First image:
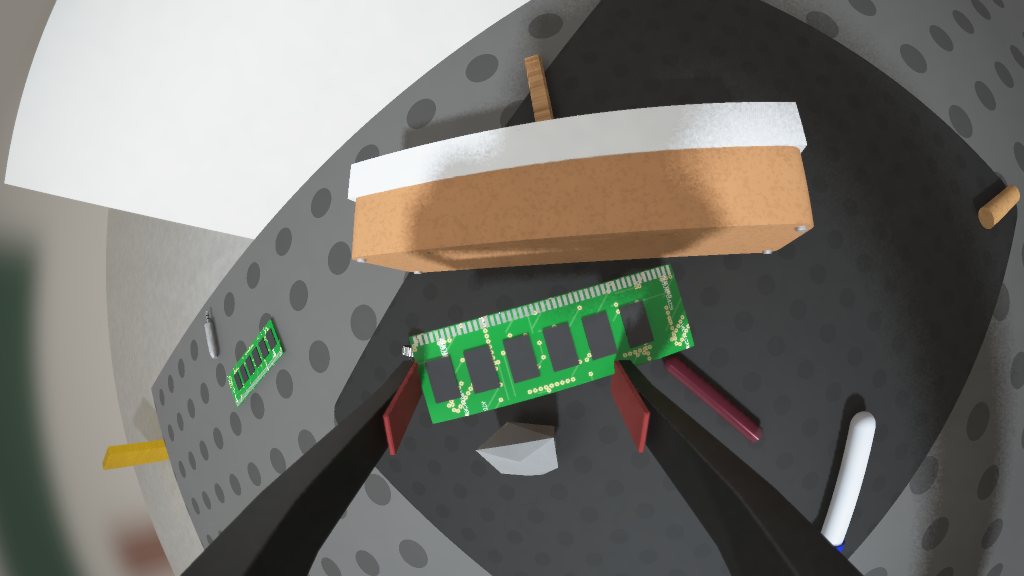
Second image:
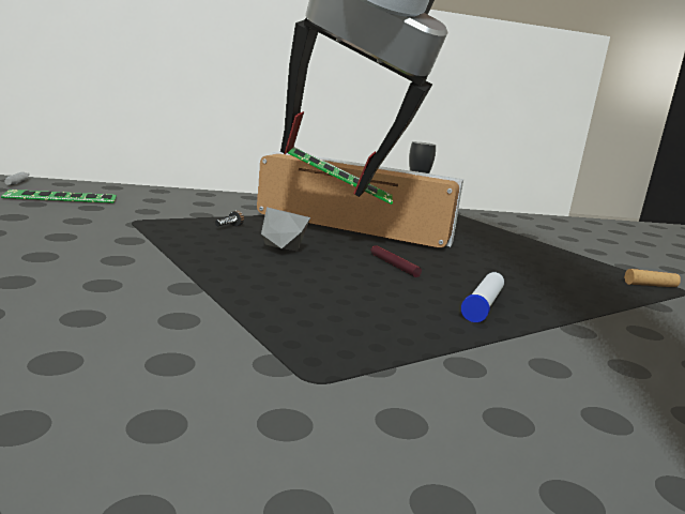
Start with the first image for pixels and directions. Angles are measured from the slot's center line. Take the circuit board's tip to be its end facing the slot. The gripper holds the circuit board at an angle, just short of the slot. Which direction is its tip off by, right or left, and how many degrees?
Left, 15.2 degrees
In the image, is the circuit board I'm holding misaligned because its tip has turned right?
No
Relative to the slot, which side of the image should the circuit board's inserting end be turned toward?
Right
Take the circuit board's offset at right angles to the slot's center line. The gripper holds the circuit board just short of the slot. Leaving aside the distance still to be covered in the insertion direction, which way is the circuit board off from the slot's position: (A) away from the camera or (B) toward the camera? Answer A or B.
B
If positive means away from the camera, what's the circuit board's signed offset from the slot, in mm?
-8.2 mm
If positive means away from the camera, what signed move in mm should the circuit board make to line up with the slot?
+8.2 mm
